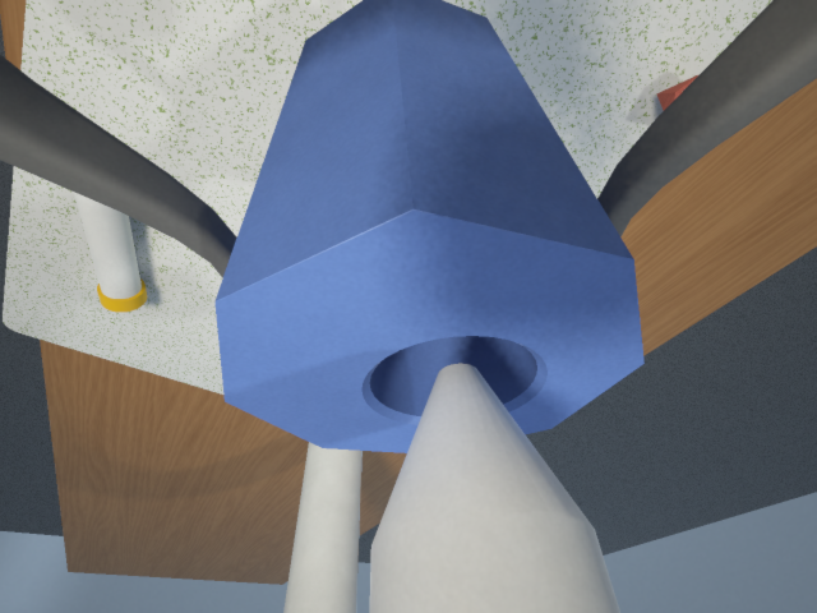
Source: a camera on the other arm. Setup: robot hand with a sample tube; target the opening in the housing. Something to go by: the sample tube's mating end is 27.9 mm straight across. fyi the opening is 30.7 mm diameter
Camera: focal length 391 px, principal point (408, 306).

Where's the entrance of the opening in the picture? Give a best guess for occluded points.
(453, 389)

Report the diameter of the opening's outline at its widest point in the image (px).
170 px

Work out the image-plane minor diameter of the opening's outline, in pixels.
80 px

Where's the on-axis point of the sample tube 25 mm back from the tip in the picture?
(480, 542)

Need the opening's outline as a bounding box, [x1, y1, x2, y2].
[369, 341, 539, 423]

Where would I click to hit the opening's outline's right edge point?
(539, 378)

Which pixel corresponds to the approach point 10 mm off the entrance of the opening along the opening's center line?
(461, 443)

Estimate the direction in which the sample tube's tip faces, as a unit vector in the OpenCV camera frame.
[-0.03, -0.74, 0.67]

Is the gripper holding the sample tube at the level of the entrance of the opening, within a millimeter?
yes

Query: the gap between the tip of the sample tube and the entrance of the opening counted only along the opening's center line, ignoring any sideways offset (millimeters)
0 mm

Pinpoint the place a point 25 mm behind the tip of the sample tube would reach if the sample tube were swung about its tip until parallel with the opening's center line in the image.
(483, 543)

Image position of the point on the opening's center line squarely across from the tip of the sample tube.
(454, 390)

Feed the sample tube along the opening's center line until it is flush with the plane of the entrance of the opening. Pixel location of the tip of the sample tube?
(457, 373)

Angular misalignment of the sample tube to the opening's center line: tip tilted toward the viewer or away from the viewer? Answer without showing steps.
away

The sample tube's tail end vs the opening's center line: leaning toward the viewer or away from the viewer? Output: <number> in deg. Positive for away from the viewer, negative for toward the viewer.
-2.3

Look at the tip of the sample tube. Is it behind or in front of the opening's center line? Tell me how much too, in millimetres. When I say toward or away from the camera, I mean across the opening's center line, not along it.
in front, 6 mm

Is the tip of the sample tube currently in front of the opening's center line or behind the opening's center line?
in front

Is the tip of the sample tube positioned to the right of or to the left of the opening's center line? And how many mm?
right, 1 mm

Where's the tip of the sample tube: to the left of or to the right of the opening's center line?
right

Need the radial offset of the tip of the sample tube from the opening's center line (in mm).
6 mm
